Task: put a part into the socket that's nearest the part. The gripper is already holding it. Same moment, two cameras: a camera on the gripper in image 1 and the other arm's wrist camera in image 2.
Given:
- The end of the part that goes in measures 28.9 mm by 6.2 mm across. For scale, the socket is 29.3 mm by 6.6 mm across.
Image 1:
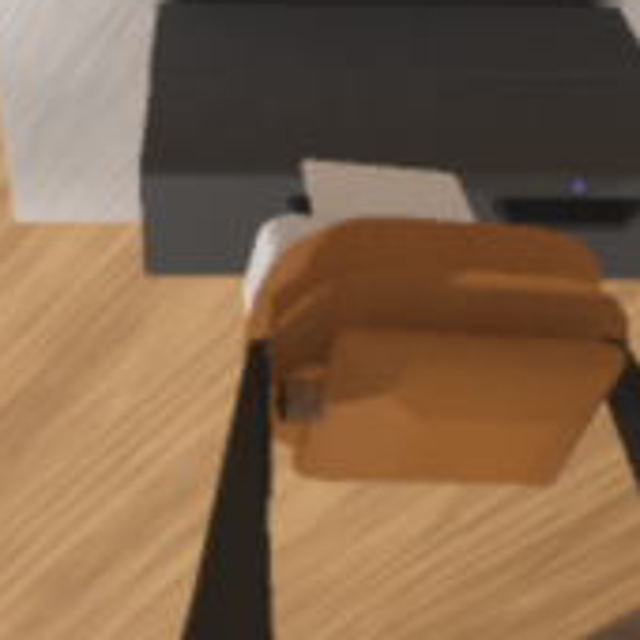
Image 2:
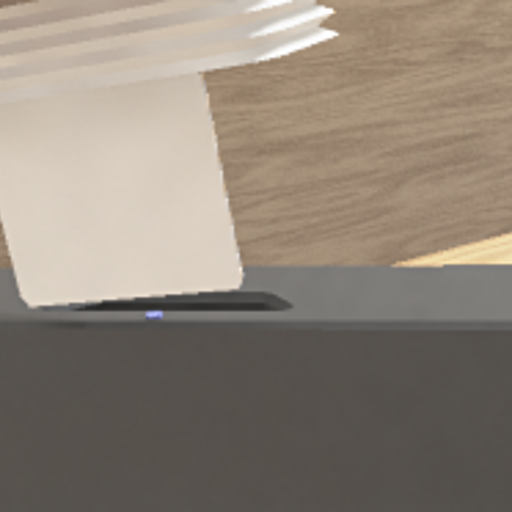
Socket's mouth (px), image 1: (369, 212)
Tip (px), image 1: (373, 179)
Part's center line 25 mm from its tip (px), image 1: (410, 282)
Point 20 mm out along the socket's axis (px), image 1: (381, 292)
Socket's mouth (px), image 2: (172, 301)
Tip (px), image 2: (142, 290)
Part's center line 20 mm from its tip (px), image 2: (100, 105)
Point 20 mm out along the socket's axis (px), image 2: (155, 127)
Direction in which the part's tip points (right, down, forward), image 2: [0.18, 0.89, 0.42]
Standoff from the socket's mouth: 4.3 mm
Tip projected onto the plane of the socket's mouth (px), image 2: (146, 329)
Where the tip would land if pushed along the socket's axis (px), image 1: (371, 163)
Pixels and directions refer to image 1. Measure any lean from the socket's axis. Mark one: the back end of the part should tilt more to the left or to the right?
left
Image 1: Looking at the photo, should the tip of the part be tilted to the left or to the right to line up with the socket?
To the right.
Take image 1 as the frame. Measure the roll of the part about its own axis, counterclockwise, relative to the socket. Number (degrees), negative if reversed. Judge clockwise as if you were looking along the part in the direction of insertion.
-12
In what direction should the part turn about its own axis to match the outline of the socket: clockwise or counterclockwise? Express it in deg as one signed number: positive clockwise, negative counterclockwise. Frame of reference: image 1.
-12
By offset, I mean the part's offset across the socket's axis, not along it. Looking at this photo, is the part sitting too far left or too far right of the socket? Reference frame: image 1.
It's sitting too far right.
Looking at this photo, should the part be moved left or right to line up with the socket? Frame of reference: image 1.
It should be moved left.
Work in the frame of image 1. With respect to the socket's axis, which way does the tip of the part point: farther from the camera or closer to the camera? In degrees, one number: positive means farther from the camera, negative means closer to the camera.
-1
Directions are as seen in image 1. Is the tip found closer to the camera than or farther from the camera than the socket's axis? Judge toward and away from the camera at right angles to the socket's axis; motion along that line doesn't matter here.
Closer
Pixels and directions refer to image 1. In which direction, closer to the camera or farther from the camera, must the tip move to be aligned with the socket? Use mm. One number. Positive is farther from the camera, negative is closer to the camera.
11.8
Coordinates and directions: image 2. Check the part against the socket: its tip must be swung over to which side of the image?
Left
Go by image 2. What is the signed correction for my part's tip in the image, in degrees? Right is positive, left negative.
-7°
